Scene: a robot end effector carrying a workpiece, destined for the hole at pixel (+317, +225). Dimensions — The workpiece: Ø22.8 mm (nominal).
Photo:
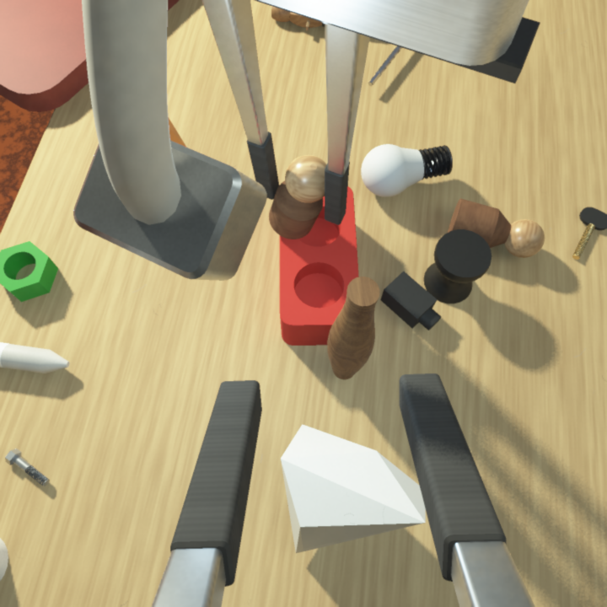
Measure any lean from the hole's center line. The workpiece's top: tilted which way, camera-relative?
Toward the camera.

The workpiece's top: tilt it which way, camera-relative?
Away from the camera.

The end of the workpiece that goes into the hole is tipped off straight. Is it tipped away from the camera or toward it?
away

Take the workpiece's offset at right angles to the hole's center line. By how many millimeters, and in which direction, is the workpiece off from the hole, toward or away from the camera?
2.0 mm away from the camera

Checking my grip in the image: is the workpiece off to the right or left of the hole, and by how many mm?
Left, 13.1 mm

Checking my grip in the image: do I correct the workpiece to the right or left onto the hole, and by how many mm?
Right, 13.1 mm

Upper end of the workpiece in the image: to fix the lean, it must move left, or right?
left

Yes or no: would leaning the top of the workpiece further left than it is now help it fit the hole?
yes
